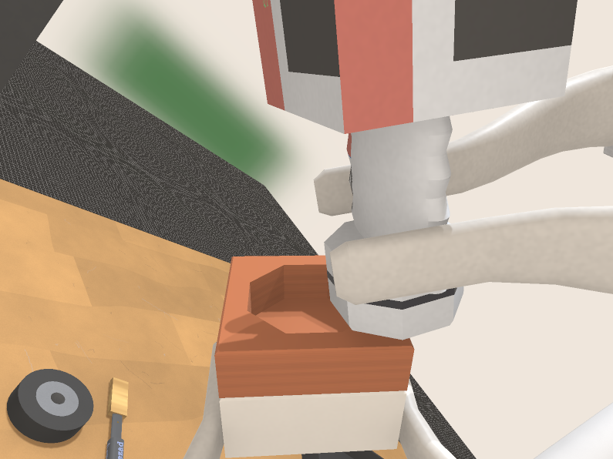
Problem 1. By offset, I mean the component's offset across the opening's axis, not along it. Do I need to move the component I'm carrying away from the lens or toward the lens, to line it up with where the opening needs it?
I need to move it away from the lens.

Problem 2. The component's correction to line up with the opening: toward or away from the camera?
Away

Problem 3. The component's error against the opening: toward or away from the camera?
Toward

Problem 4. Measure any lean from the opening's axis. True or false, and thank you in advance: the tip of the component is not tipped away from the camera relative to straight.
True

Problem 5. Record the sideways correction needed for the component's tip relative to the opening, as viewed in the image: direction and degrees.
Left, 8.0°

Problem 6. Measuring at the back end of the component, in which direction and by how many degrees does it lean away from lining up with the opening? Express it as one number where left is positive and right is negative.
+8.0°

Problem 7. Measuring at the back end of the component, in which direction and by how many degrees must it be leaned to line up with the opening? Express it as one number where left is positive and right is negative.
-8.0°

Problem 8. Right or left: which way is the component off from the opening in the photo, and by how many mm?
Right, 14.3 mm
